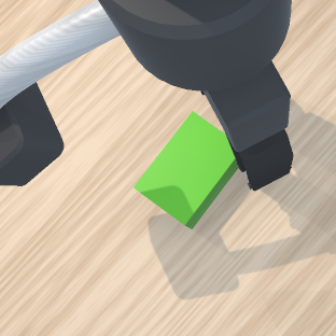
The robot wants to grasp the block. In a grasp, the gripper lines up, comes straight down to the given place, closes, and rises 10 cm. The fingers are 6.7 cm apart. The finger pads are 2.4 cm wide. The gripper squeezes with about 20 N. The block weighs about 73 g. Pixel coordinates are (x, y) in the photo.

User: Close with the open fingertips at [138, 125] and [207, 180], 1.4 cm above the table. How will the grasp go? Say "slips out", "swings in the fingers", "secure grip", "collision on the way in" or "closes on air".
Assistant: collision on the way in
